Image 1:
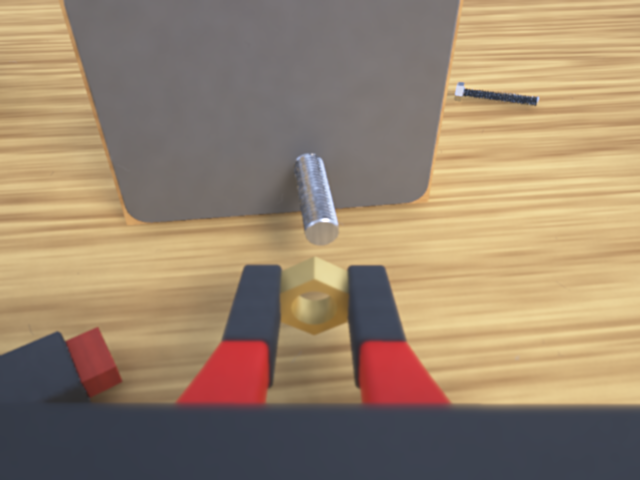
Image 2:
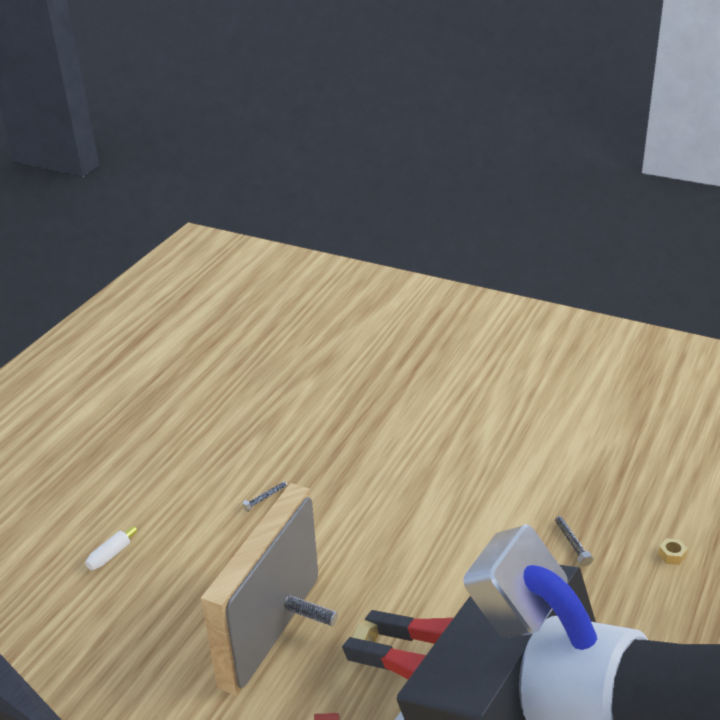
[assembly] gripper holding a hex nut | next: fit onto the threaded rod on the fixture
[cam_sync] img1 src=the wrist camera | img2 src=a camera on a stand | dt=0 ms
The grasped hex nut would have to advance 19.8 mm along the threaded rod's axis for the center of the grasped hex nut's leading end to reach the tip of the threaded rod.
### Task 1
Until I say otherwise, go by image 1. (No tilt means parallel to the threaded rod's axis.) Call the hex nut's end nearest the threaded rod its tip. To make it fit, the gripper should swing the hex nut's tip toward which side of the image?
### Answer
Left
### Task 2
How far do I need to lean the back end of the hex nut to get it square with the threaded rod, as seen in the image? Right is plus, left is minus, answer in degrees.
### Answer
6°
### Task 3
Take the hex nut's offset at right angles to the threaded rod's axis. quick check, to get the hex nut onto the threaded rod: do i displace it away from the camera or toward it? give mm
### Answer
away from the camera, 1.0 mm
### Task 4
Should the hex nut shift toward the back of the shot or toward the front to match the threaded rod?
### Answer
Toward the back
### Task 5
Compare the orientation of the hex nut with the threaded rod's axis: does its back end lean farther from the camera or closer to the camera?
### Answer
Closer
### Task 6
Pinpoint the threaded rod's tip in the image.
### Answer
(322,233)
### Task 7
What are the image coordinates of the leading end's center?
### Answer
(314,284)
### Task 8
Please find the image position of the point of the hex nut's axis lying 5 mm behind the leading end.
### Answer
(314,298)
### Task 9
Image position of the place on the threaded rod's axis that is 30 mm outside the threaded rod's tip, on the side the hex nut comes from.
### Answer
(339,314)
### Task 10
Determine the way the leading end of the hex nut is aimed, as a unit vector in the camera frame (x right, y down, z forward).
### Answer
[0.00, -0.60, 0.80]
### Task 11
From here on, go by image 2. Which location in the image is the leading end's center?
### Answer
(359,634)
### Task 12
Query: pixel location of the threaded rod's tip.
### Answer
(334,619)
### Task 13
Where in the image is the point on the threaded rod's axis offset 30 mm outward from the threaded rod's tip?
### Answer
(377,634)
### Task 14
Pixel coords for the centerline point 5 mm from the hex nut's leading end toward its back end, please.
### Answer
(366,636)
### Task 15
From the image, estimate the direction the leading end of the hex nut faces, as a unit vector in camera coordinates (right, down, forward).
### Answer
[-0.83, -0.22, 0.51]
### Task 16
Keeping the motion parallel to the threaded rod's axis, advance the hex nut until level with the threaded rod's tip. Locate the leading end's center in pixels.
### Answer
(331,624)
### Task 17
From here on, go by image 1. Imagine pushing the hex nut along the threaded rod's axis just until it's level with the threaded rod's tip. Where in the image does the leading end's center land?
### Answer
(305,233)
